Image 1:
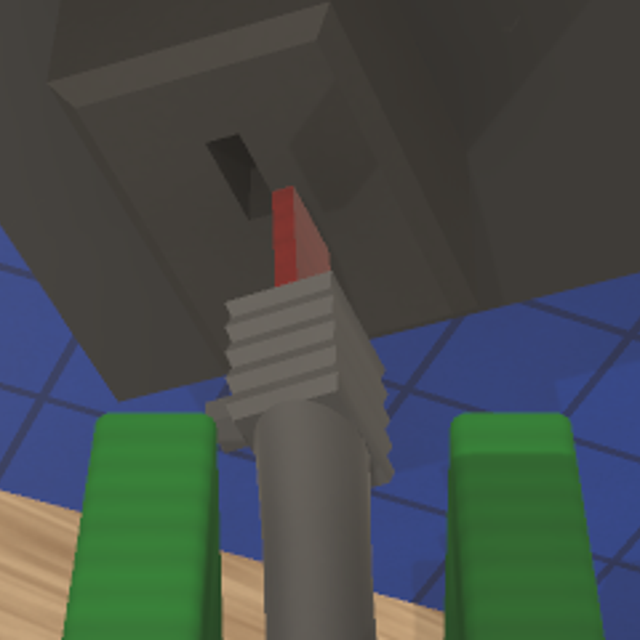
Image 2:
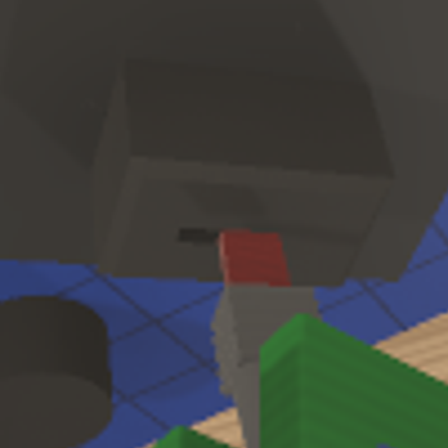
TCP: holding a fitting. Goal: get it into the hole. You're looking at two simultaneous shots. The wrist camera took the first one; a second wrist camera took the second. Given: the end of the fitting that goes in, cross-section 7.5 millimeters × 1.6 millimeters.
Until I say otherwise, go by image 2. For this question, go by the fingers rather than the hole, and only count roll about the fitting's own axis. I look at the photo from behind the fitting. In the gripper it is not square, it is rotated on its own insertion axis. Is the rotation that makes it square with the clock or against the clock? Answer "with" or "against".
with

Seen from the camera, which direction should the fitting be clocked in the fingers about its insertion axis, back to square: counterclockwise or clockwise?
clockwise

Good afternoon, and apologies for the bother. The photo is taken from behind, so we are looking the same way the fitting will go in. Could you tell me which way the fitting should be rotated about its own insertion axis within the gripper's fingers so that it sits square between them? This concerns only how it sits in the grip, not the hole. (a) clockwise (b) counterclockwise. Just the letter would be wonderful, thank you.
a

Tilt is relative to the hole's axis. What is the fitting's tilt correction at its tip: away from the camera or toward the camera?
The tip needs 3° toward the camera.

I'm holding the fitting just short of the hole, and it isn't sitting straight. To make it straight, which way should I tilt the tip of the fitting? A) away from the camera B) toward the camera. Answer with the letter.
B

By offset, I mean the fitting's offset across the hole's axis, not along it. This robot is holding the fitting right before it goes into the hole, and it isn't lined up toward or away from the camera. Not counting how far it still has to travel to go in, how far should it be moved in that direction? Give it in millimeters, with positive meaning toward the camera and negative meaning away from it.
-1.7 mm

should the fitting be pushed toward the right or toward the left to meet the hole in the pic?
toward the left

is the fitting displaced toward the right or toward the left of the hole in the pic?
toward the right

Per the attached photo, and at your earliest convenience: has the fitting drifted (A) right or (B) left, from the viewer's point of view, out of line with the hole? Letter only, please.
A
